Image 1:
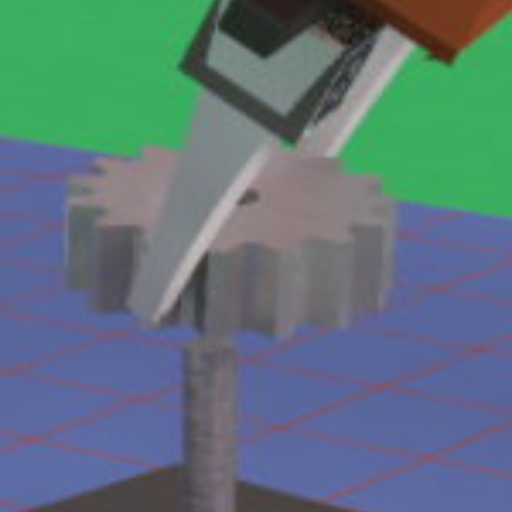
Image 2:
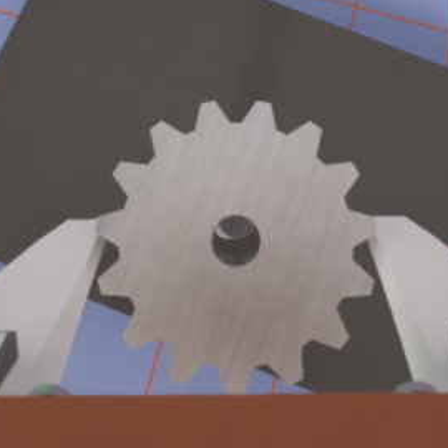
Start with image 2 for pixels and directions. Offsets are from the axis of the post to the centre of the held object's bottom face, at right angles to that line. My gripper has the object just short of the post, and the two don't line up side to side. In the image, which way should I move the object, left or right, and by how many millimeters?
Right, 0.9 mm
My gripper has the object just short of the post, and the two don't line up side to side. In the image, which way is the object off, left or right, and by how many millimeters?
Left, 0.9 mm
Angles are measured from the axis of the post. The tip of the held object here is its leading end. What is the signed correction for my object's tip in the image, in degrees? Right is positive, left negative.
-4°
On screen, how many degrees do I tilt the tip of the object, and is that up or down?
5°, down
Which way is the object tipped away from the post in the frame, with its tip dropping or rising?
rising
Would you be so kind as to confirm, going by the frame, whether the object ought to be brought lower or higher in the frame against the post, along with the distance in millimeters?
Higher, 3.3 mm
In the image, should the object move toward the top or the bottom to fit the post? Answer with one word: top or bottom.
top
